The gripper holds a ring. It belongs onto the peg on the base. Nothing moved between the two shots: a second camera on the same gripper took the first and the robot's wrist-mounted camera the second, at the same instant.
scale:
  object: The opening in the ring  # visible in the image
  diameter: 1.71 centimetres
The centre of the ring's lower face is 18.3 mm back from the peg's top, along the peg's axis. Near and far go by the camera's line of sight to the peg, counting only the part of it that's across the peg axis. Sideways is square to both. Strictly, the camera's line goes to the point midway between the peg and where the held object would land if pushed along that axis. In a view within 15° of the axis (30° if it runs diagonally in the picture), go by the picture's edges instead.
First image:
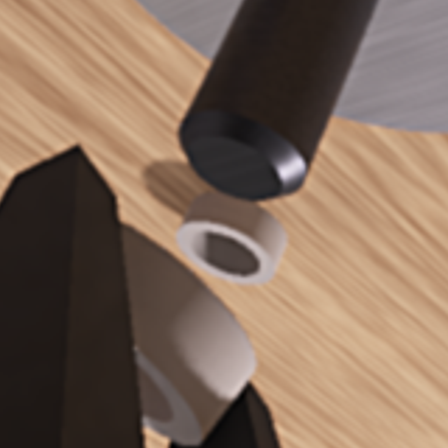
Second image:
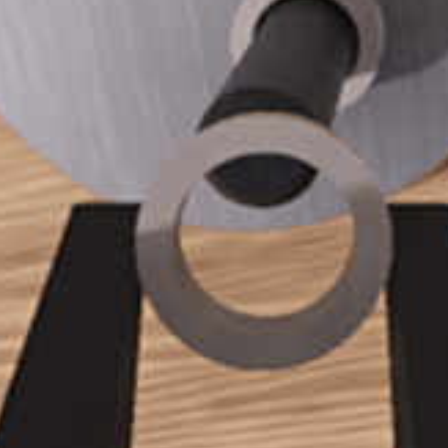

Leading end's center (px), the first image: (158, 292)
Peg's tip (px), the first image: (234, 170)
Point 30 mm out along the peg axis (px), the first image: (120, 420)
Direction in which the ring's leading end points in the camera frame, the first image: [0.60, -0.67, 0.43]
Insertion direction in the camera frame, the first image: [0.37, -0.74, 0.56]
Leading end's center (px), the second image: (267, 230)
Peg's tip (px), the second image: (256, 153)
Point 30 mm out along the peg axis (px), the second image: (207, 263)
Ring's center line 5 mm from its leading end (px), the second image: (265, 238)
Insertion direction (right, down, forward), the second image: [0.05, -0.25, 0.97]
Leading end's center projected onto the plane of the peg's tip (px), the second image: (289, 167)
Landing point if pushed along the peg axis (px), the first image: (226, 146)

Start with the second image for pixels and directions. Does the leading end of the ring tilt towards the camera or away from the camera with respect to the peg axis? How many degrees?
16° away

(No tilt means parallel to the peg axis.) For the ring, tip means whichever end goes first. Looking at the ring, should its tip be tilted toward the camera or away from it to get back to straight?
toward

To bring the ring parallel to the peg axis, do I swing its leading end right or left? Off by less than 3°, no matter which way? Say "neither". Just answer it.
neither

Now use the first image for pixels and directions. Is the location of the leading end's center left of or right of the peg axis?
Left
